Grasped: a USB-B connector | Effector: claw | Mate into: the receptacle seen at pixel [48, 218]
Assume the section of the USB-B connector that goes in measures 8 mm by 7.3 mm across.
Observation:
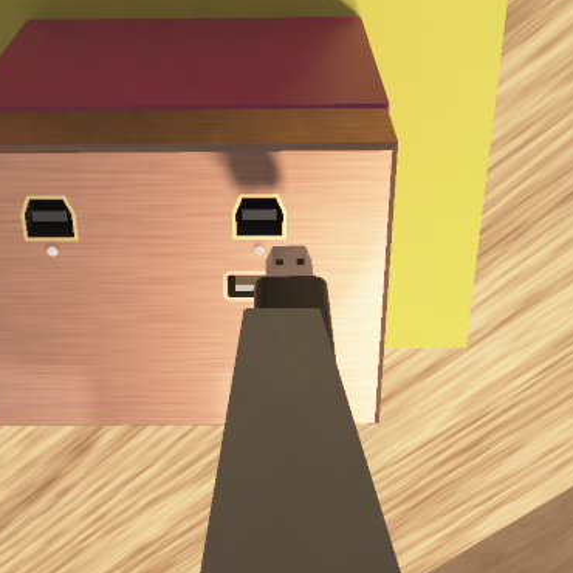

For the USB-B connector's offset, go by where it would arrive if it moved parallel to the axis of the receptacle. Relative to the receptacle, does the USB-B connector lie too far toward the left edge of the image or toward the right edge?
It lies too far toward the right edge.
